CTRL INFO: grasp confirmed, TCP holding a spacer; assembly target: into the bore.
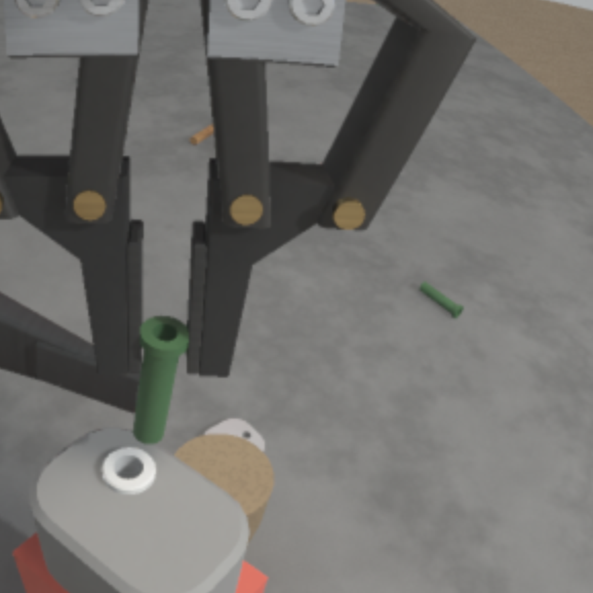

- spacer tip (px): [148, 431]
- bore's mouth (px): [128, 467]
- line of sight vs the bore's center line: 36.3°
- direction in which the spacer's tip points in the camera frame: [-0.13, 0.70, 0.70]
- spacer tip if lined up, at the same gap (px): [127, 429]
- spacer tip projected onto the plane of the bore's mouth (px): [148, 469]
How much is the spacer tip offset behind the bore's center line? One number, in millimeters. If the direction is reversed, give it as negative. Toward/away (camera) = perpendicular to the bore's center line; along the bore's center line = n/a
-0.6
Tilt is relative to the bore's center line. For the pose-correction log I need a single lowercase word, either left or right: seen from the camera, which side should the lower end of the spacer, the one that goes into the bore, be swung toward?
right
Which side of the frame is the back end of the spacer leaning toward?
Right
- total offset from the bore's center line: 4.1 mm
